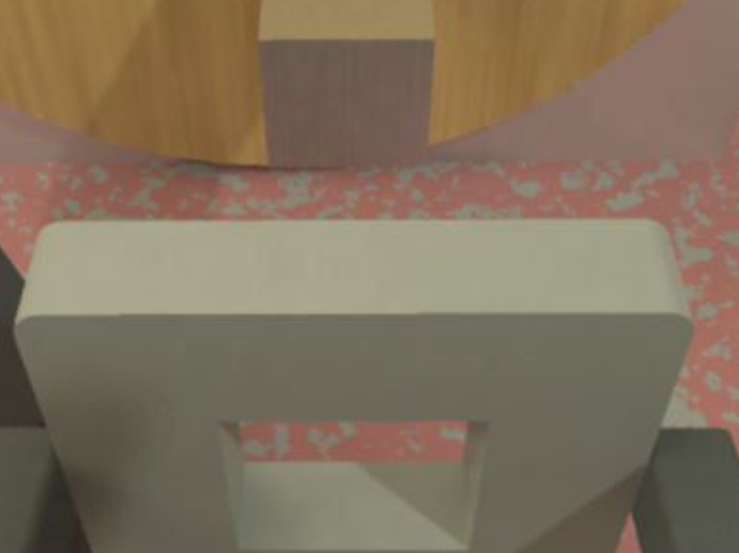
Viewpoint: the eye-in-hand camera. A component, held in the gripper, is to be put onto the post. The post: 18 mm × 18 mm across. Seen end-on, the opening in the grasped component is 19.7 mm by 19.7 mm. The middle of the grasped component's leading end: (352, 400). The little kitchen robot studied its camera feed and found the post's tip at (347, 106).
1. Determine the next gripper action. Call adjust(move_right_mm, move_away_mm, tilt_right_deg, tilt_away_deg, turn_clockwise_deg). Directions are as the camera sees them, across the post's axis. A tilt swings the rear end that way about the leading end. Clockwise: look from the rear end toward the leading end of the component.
adjust(-0.5, -0.1, 0, 0, 0)
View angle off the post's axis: 41°
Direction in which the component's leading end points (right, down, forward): [0.00, -0.72, 0.70]
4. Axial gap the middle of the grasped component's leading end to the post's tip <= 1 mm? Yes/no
No
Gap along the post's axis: 37.6 mm
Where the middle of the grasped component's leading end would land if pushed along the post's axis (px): (352, 107)
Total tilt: 0°
